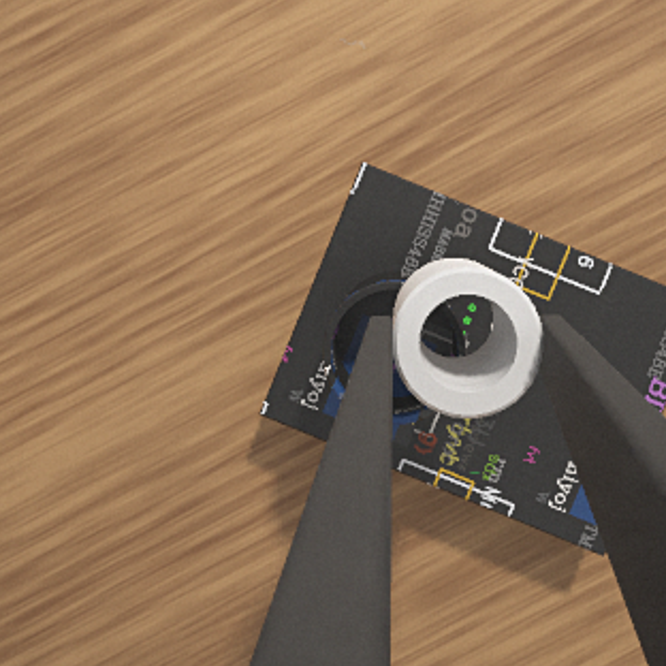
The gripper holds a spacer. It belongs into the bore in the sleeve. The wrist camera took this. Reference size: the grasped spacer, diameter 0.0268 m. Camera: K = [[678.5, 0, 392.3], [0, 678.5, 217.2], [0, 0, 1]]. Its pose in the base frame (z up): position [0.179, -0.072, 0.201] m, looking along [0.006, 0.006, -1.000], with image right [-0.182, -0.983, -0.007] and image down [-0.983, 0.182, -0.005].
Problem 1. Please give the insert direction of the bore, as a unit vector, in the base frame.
[0.00, 0.00, -1.00]
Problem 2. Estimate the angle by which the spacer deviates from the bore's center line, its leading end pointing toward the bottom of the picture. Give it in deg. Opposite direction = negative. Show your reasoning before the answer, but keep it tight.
Leading end at [453, 318]
30 mm back along its center line: [468, 343]
If it were straight, that would be at [468, 343]
The difference has a component of 0.0 px toward the top of the picture
At about 5.69 px/mm, that's 0.0 / 5.69 = 0.0 mm
Its back end leans asin(0.0 / 30) = 0° that way
Answer: 0
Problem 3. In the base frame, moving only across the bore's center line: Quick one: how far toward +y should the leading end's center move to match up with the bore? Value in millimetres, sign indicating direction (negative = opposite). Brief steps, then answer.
Move to the right ≈ -13.1 mm, along [-0.18, -0.98, 0.00]
Move toward the bottom of the picture ≈ 8.9 mm, along [-0.98, 0.18, 0.00]
y: -13.1 × -0.98 + 8.9 × 0.18 = 14.4 mm
Answer: 14.4
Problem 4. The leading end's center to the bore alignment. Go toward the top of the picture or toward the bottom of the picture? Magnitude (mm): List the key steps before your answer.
Leading end at [453, 318], bore at [394, 353]
Gap along the axis ≈ 6.3 mm
Pushed straight in, it lands at [451, 314]
Its miss has a component of 38.7 px toward the top of the picture
Scale that way ≈ 4.36 px/mm
Offset = 38.7 / 4.36 = 8.9 mm
Answer: Down, 8.9 mm
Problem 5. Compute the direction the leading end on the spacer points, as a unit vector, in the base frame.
[0.00, 0.00, -1.00]
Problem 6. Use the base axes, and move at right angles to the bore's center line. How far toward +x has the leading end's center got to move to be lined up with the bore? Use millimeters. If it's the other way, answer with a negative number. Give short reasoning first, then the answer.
Move to the right ≈ -13.1 mm, along [-0.18, -0.98, 0.00]
Move toward the bottom of the picture ≈ 8.9 mm, along [-0.98, 0.18, 0.00]
x: -13.1 × -0.18 + 8.9 × -0.98 = -6.4 mm
Answer: -6.4
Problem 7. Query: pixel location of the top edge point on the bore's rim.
[394, 289]
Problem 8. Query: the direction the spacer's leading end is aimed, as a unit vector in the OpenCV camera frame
[0.01, 0.00, 1.00]
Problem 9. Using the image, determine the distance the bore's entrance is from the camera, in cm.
15.9 cm
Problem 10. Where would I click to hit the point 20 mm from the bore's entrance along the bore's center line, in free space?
[394, 372]
